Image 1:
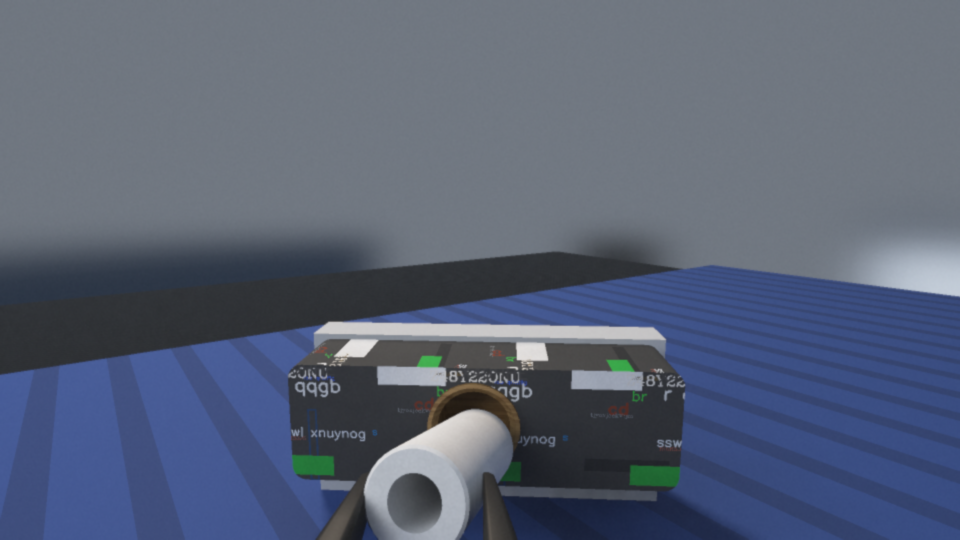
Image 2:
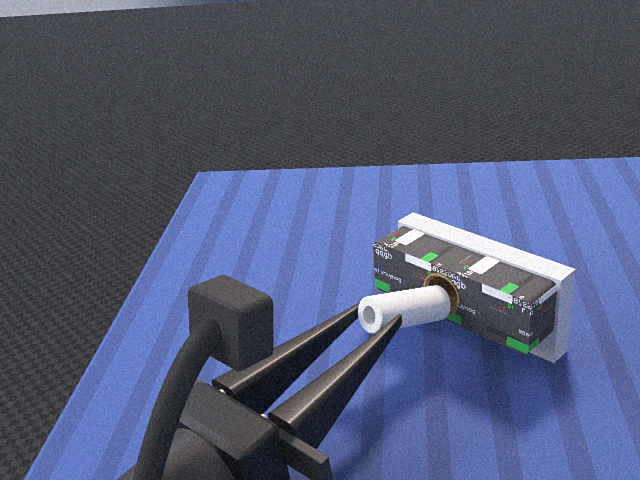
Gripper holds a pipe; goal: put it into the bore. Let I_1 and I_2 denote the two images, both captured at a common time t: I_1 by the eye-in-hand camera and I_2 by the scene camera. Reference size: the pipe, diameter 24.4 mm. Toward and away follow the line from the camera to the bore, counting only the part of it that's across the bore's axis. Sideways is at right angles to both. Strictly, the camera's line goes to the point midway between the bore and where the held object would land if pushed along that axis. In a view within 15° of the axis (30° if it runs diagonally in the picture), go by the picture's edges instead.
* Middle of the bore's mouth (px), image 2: [441, 294]
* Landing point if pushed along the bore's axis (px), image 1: [477, 439]
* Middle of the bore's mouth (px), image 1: [473, 428]
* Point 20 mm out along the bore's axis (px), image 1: [469, 458]
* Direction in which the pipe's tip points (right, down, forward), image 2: [0.81, -0.08, 0.58]
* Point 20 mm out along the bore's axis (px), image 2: [423, 306]
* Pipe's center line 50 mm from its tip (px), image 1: [431, 487]
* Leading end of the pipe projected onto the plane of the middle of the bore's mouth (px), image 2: [442, 299]
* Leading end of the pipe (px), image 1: [476, 447]
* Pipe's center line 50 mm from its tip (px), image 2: [383, 312]
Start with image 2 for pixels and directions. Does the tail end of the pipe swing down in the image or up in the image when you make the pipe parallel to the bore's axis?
Down
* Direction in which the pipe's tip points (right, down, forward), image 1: [0.21, 0.13, 0.97]
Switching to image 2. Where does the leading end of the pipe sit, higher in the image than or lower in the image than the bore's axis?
Lower
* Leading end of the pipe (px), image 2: [437, 302]
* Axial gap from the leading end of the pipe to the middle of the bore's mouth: 6 mm
